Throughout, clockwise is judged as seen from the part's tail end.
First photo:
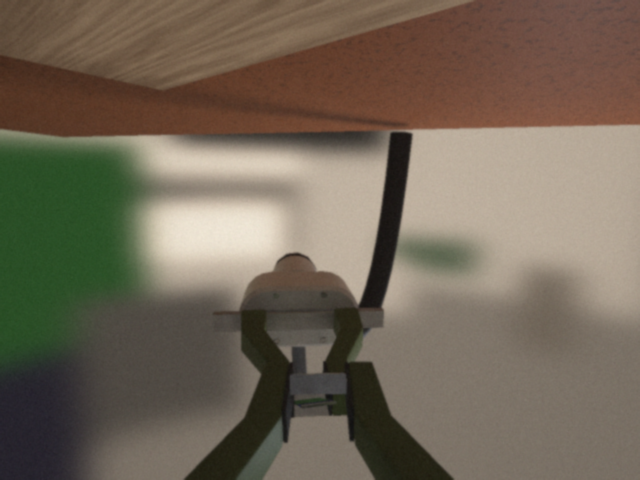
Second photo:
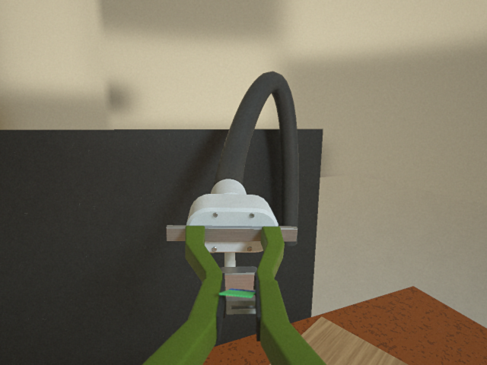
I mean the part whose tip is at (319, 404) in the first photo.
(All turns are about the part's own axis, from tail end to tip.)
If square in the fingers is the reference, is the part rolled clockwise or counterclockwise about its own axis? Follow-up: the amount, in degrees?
4° clockwise

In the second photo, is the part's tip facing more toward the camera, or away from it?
away
